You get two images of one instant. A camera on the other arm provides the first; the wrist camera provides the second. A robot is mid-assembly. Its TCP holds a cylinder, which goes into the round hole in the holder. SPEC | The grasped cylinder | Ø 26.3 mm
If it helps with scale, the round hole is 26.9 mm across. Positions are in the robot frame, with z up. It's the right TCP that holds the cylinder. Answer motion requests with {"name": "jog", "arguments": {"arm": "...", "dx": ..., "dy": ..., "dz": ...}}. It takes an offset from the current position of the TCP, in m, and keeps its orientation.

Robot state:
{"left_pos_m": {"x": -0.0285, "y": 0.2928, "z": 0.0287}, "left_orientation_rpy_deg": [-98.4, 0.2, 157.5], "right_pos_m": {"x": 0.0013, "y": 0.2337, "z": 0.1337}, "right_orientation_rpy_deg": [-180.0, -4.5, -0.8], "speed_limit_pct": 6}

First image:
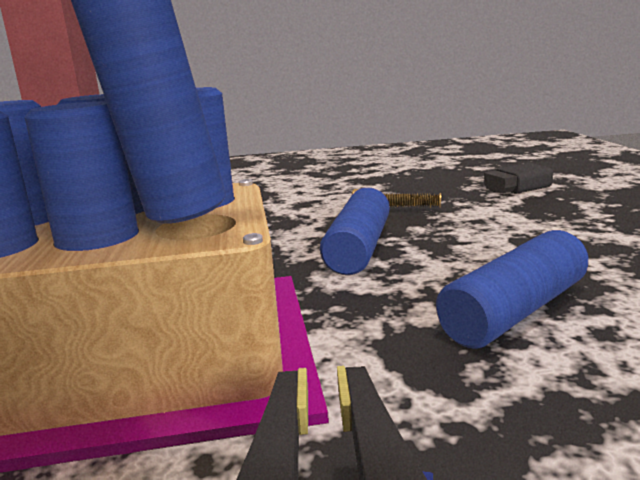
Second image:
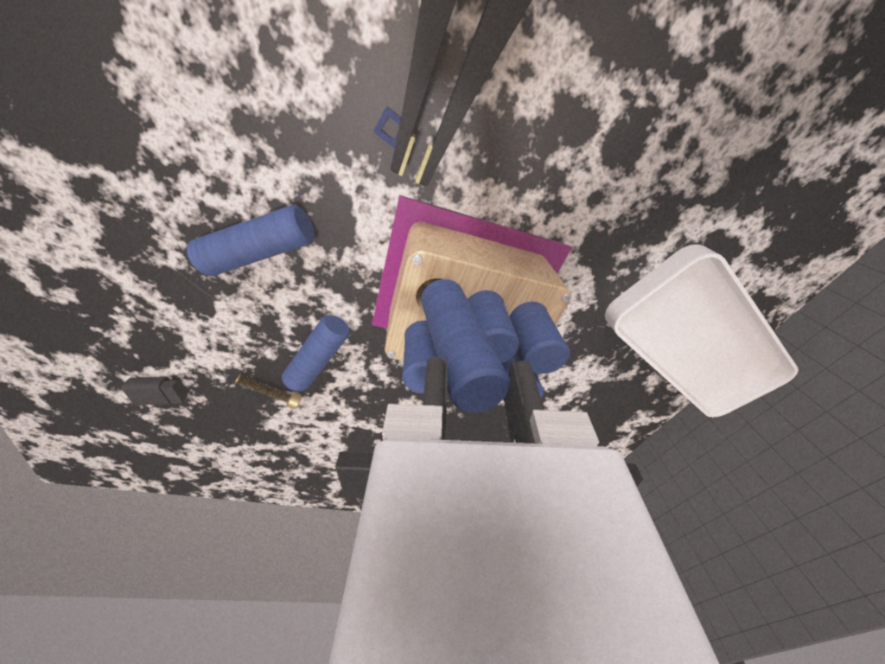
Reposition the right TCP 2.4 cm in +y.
{"name": "jog", "arguments": {"arm": "right", "dx": 0.0000, "dy": 0.0240, "dz": 0.0000}}
